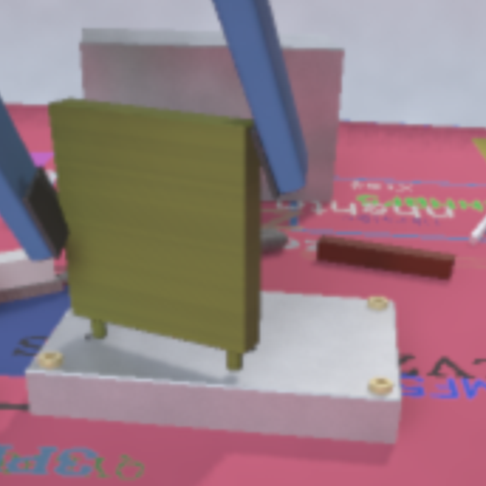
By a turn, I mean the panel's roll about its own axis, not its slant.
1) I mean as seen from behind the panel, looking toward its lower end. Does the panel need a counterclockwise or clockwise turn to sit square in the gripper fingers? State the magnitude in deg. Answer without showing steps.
Counterclockwise, 20 deg
